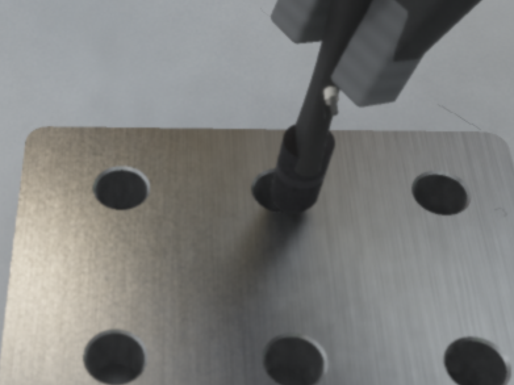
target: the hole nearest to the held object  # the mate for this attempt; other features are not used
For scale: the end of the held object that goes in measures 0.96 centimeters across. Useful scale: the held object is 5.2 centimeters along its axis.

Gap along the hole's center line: 2.3 mm
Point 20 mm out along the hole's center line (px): (299, 116)
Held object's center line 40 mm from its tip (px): (341, 26)
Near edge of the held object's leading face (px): (288, 213)
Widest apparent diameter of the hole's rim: 53 px
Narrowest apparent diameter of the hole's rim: 40 px
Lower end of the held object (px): (292, 198)
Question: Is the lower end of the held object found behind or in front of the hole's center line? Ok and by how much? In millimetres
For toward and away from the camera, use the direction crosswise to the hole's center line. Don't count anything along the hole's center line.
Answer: In front, 3.5 mm
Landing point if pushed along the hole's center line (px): (290, 205)
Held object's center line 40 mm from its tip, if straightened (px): (341, 26)
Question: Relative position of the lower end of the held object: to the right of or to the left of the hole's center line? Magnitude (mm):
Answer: Right, 2.8 mm
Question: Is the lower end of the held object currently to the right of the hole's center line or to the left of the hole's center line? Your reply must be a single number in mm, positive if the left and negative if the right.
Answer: -2.8
